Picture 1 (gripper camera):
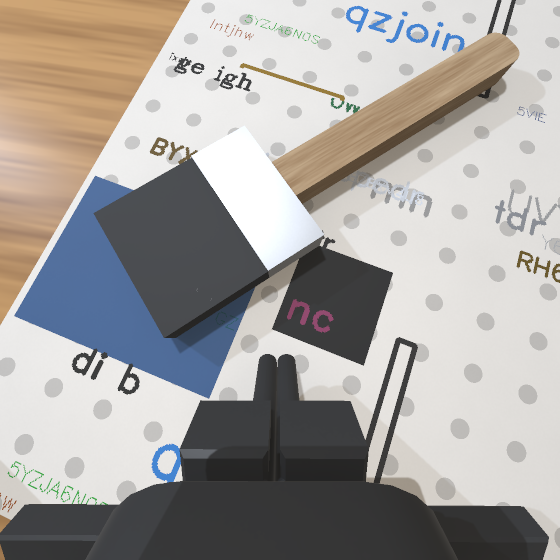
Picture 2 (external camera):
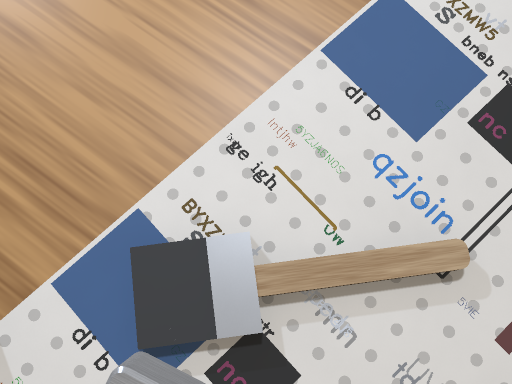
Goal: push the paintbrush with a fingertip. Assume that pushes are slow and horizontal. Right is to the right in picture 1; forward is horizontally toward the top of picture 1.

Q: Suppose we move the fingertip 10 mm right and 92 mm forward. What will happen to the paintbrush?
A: It slides along with almost no turn.
